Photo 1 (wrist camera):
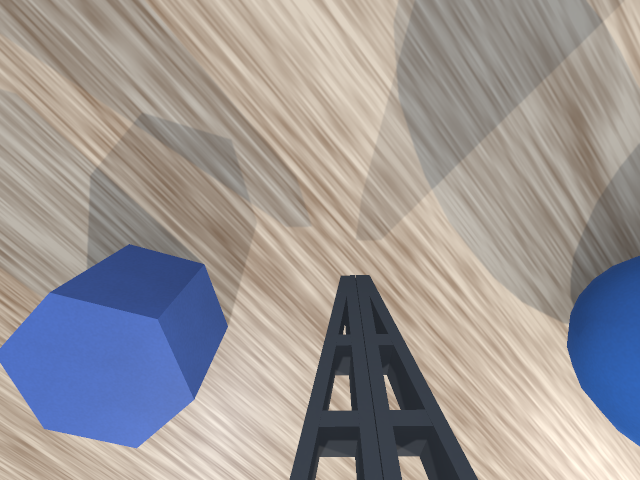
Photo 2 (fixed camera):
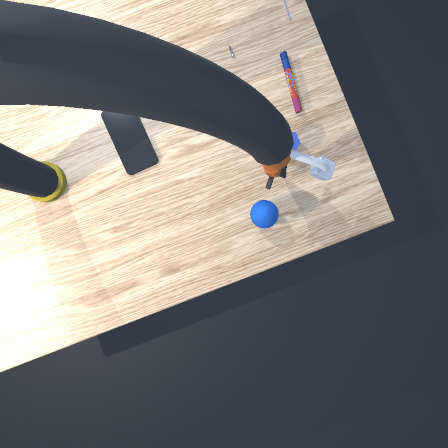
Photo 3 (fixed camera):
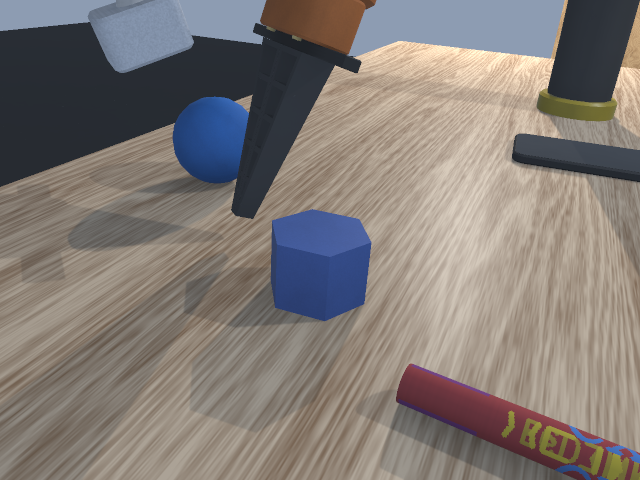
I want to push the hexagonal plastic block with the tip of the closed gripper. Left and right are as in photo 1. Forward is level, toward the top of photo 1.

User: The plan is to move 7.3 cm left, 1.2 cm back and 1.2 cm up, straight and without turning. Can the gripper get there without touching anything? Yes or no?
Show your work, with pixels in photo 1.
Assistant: Path of the gripper's tip: (354, 288) to (95, 346)
Height above the table: 1.6 cm to 2.8 cm
After 4.0 cm, a finger hits the hexagonal plastic block at (185, 380).
Answer: No
